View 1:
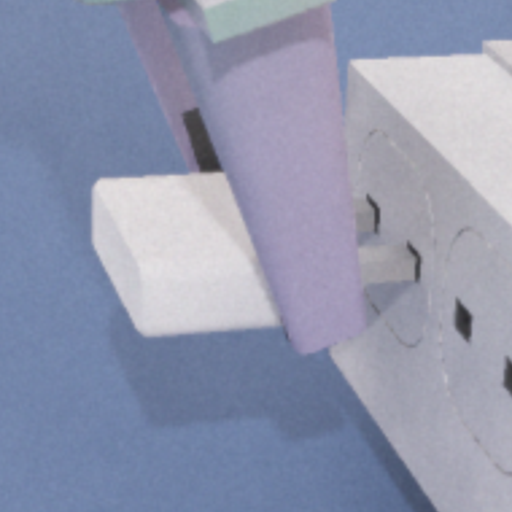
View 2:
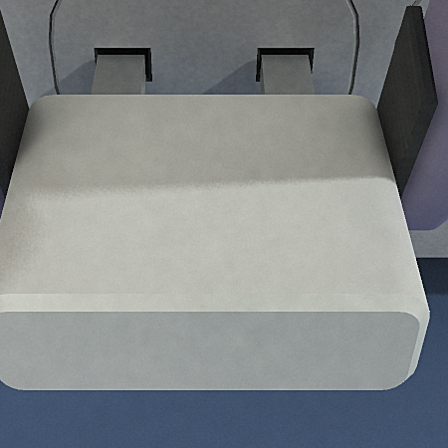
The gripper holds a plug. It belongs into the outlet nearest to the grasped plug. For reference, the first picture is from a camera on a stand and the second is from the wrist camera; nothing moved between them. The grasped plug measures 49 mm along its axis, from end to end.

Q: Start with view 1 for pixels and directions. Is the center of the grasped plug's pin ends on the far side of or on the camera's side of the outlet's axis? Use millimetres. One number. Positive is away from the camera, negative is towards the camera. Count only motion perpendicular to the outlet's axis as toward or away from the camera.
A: 0.1
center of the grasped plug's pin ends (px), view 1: x=391, y=237
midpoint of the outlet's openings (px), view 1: x=392, y=237
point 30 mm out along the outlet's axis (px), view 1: x=227, y=248
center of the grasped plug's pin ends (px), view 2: x=202, y=65
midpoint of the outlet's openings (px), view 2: x=204, y=65
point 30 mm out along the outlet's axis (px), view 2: x=204, y=212
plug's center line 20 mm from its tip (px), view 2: x=202, y=156
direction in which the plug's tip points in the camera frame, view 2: [0.00, -0.66, 0.75]
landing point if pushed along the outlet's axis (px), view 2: x=202, y=65
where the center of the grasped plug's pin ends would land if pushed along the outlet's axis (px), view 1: x=391, y=237

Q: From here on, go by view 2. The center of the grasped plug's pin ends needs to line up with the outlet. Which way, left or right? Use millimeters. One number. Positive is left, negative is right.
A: -0.2
